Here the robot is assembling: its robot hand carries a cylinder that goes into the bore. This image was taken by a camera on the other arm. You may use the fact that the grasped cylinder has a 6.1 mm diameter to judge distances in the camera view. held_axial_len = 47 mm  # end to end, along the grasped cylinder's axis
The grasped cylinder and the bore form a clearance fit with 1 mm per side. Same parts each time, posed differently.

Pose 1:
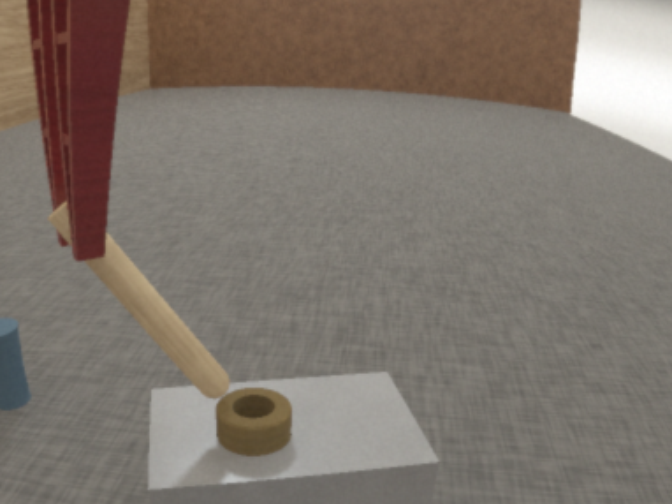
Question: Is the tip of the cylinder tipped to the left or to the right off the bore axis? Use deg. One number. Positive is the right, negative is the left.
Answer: 34
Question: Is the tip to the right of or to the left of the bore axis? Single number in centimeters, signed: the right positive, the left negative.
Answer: -0.6
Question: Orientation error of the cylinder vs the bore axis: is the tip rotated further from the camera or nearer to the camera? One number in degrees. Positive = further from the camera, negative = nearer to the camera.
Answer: 3
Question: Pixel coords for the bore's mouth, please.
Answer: [253, 406]
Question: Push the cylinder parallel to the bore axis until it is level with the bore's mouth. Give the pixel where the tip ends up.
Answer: [223, 398]
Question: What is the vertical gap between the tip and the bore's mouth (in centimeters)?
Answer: 0.1 cm

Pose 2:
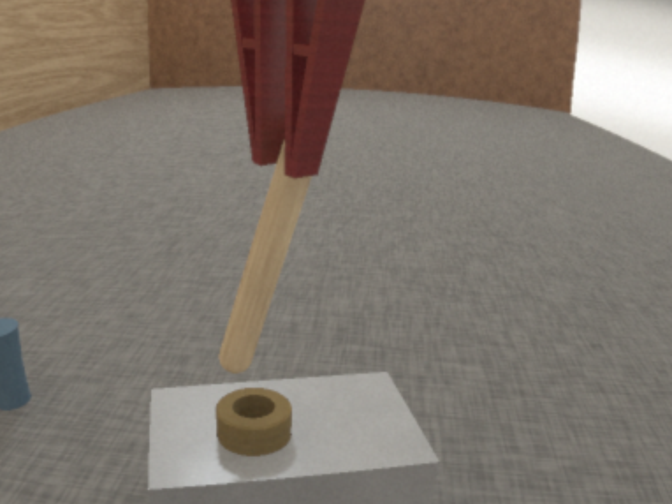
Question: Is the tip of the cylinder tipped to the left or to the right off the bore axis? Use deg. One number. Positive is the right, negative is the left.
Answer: -17
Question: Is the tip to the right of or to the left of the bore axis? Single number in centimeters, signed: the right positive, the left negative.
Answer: -0.4
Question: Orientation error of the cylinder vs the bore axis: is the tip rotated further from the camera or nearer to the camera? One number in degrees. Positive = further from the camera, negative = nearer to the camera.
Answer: -2
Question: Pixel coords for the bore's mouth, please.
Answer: [253, 406]
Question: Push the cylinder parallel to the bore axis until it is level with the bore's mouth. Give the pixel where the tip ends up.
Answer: [232, 405]
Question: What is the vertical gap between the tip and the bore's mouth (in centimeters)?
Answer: 0.8 cm

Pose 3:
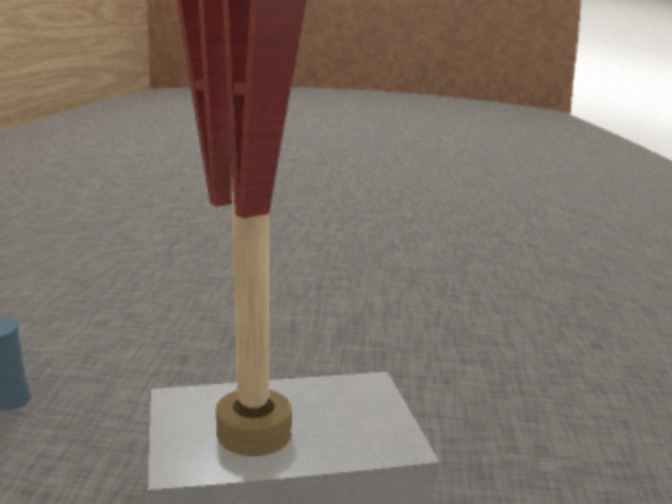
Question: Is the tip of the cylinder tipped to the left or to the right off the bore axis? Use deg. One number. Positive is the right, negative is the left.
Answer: 0
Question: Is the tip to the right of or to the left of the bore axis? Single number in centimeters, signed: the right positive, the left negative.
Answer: 0.0
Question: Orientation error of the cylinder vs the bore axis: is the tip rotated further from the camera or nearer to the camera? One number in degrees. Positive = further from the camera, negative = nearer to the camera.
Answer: 0
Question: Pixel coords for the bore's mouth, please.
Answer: [253, 406]
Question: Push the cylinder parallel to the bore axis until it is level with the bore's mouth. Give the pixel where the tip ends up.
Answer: [253, 406]
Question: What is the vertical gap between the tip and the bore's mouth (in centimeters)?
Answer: 0.0 cm

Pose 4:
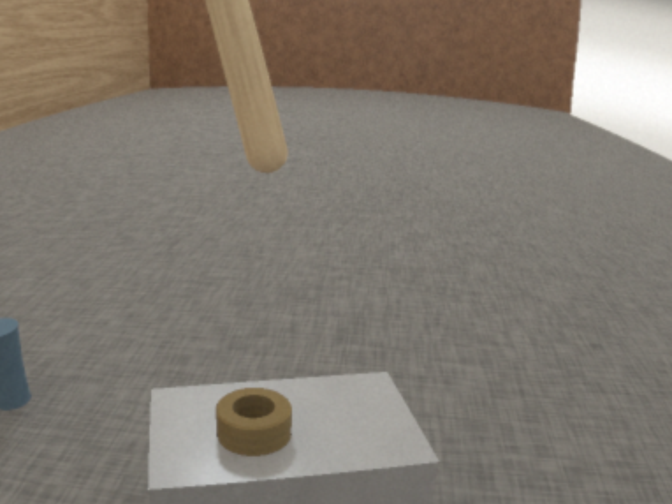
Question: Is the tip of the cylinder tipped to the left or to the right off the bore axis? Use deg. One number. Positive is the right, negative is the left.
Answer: 14
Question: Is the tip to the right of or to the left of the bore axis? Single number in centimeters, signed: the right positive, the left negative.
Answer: 0.3
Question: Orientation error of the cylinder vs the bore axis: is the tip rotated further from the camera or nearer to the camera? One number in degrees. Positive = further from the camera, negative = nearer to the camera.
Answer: -14
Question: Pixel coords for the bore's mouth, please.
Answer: [253, 406]
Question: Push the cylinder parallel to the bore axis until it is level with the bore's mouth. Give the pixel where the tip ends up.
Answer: [271, 433]
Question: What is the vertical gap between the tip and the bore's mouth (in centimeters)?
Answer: 4.6 cm

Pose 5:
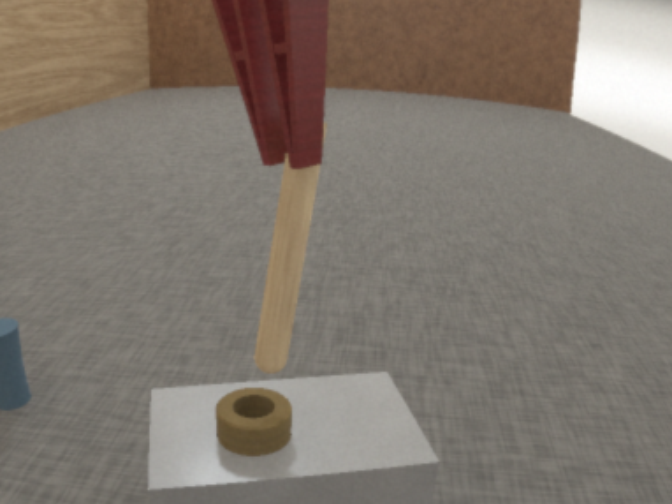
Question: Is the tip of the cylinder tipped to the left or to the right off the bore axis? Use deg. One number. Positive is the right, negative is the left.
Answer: -9
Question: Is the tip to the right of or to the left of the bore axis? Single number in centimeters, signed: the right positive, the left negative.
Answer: 0.3
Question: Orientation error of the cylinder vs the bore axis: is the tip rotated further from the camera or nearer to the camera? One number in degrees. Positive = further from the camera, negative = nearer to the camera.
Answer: -9
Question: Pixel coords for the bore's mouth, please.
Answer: [253, 406]
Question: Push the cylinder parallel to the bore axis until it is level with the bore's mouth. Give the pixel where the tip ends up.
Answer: [268, 401]
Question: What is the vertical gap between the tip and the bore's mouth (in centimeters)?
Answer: 0.6 cm

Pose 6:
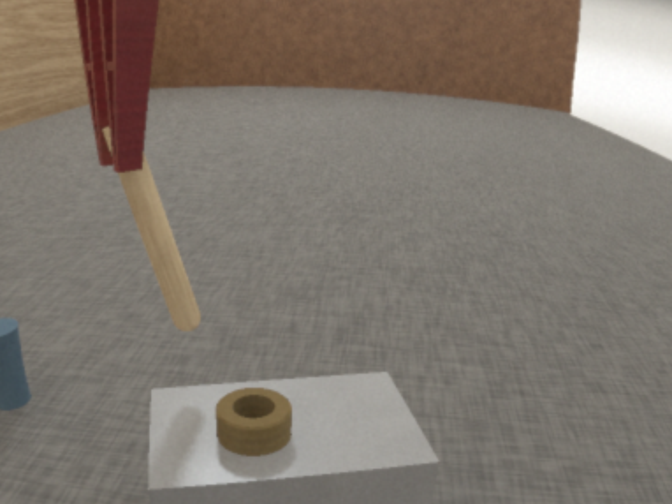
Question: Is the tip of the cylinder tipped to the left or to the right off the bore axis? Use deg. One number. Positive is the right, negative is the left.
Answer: 15
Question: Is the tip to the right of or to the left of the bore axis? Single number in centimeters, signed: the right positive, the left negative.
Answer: -1.2
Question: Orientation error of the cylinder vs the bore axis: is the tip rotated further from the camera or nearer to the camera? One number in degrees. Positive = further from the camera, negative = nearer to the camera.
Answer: 2
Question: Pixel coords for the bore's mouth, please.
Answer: [253, 406]
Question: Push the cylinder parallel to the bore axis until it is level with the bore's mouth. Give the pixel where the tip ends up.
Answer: [192, 352]
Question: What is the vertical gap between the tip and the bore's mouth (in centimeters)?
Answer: 0.6 cm

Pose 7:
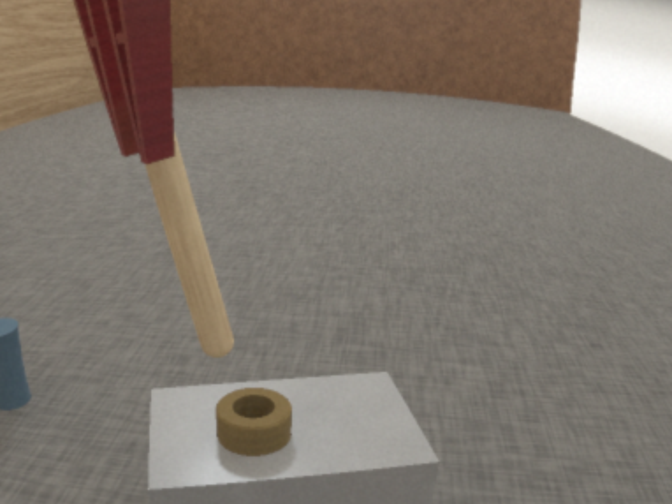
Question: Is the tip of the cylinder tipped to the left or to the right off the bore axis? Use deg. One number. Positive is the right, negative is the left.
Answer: 13
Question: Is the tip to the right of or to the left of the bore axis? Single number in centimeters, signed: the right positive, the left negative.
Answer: -0.6
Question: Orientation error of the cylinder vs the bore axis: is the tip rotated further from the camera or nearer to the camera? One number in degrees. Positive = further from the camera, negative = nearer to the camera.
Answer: -1
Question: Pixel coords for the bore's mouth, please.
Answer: [253, 406]
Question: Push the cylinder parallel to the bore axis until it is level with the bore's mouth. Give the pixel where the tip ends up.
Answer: [223, 403]
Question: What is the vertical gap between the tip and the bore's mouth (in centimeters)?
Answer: 1.1 cm

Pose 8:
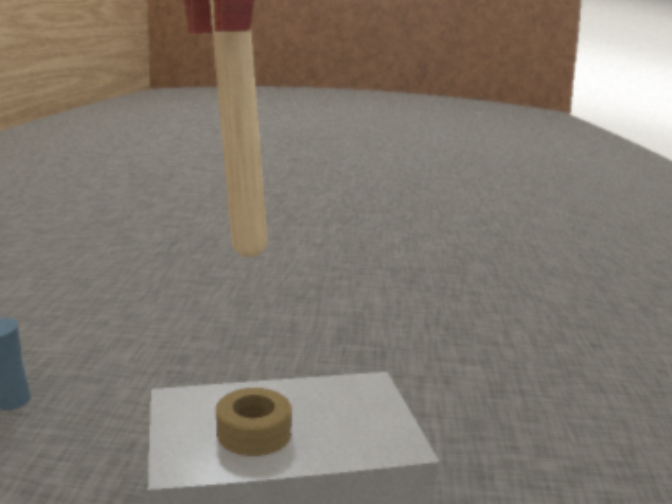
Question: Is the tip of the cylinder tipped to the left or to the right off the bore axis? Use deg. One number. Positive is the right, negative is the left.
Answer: 4
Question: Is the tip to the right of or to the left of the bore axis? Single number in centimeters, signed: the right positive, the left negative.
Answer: 0.0
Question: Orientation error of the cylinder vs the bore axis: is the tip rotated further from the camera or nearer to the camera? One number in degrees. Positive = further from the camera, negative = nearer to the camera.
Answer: -7
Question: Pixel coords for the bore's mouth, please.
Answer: [253, 406]
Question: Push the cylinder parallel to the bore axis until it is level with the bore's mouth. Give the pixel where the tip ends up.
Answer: [253, 400]
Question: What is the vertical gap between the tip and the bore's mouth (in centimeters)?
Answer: 2.9 cm
